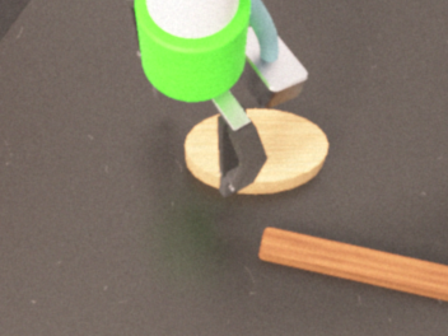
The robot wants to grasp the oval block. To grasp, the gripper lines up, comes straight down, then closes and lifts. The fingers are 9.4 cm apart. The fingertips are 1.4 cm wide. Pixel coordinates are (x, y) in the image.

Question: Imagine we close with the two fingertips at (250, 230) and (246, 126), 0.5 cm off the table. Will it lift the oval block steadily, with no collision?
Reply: No.
